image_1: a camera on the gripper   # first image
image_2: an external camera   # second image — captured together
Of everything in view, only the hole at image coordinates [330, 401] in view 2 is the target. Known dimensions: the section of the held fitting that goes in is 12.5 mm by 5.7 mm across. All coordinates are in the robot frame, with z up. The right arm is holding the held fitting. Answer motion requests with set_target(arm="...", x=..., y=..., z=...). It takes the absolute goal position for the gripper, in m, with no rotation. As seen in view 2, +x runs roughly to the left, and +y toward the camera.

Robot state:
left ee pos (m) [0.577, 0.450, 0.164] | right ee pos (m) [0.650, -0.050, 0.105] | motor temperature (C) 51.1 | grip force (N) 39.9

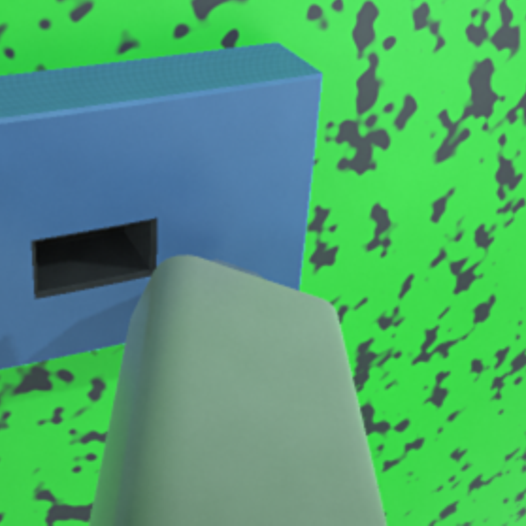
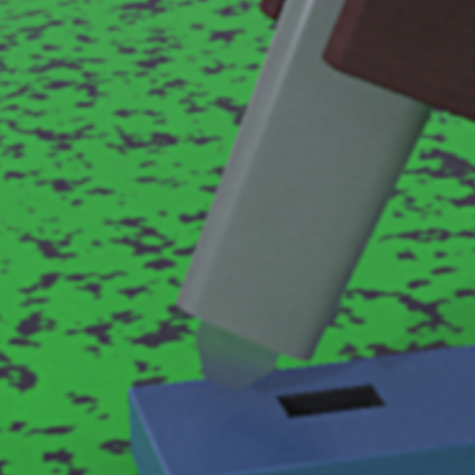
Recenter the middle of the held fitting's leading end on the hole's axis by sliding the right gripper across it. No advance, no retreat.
set_target(arm="right", x=0.634, y=-0.049, z=0.105)
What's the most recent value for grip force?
39.9 N
